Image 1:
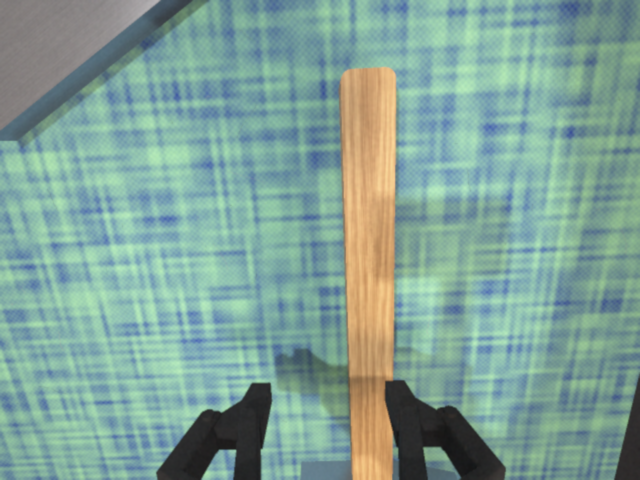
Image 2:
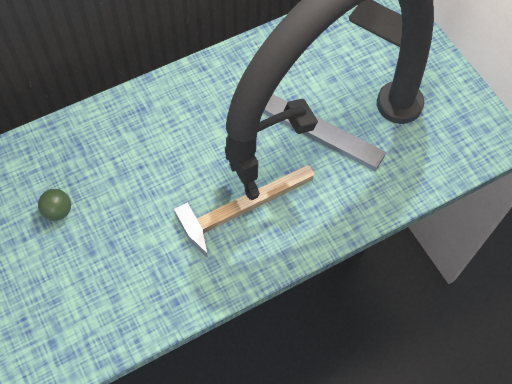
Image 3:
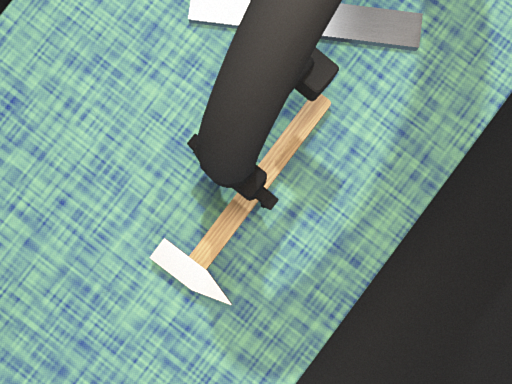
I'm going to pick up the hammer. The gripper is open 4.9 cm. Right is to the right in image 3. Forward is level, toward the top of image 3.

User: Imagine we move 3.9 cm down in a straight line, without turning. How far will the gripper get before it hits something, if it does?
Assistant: About 3.3 cm
